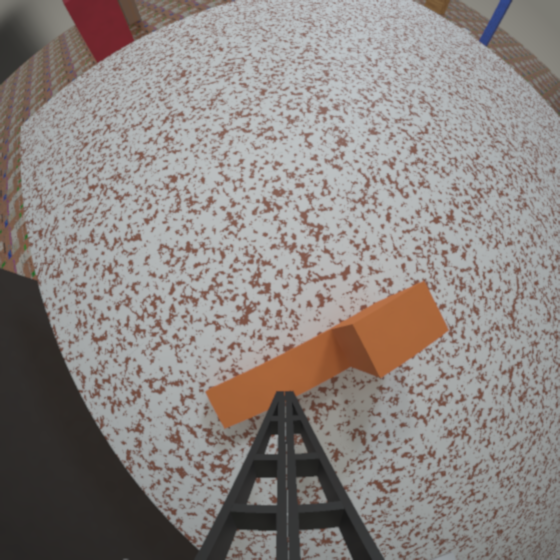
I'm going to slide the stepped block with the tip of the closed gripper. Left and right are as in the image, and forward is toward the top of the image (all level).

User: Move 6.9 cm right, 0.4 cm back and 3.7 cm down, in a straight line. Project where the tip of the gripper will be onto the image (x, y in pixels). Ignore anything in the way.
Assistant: (384, 385)

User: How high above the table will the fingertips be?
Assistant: 1.0 cm

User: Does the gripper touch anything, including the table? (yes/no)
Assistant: no
